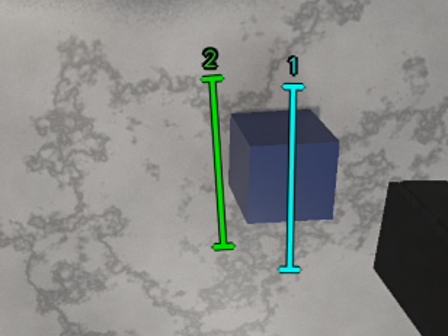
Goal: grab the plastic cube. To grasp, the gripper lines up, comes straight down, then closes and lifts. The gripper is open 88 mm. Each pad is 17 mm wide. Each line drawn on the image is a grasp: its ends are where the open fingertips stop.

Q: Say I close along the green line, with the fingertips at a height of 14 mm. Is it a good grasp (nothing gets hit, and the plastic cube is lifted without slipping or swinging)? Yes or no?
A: No
